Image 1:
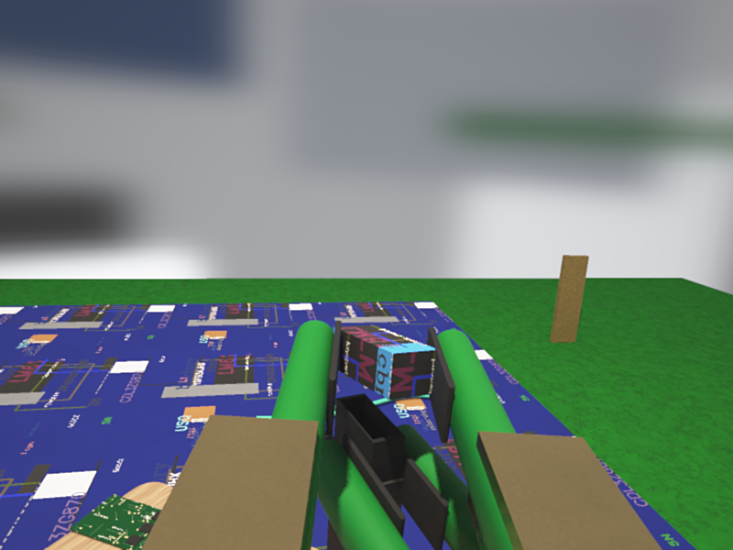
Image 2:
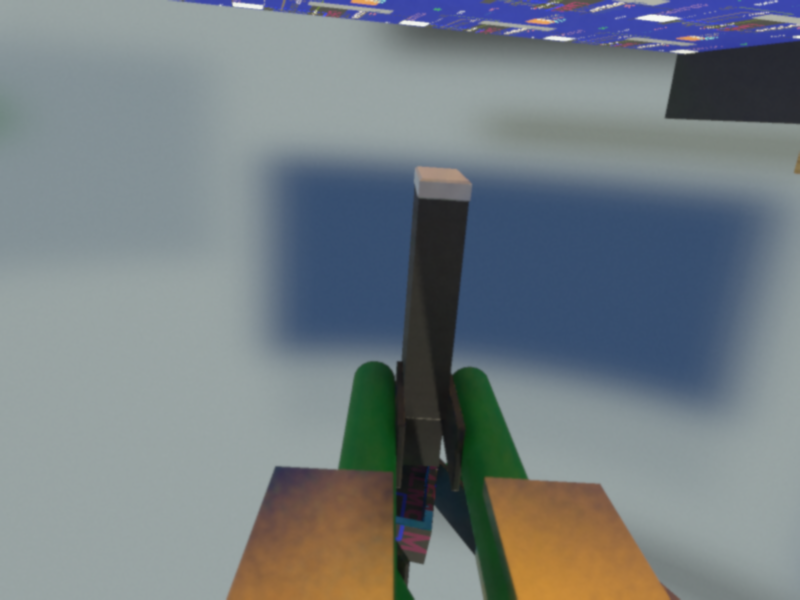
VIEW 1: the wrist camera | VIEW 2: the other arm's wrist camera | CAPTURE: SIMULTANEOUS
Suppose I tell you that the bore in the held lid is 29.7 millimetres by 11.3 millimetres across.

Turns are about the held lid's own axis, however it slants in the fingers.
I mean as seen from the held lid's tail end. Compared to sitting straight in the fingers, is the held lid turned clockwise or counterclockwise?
Counterclockwise
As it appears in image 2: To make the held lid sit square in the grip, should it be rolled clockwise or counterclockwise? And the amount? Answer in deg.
30.8° counterclockwise
